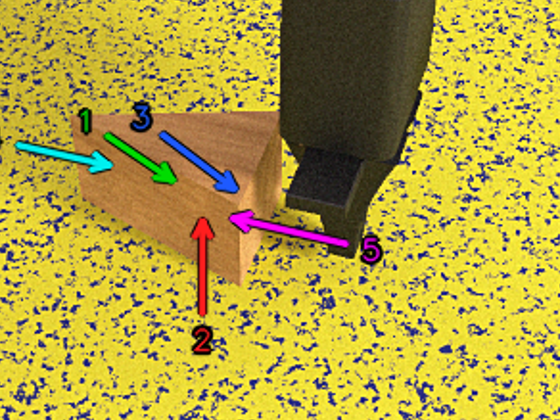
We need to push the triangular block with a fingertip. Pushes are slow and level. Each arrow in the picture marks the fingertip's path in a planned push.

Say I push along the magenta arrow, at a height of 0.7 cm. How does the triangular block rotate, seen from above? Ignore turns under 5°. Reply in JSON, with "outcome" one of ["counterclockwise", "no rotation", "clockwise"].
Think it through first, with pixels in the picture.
The push goes from (345, 243) to (233, 218).
In the picture, it goes mostly left.
The center of mass is at (198, 184). Projected to the push's height, it's at (199, 211).
The push's line passes through the center of mass.
Pushing left, through the center of mass, slides it with almost no turn.
Answer: {"outcome": "no rotation"}
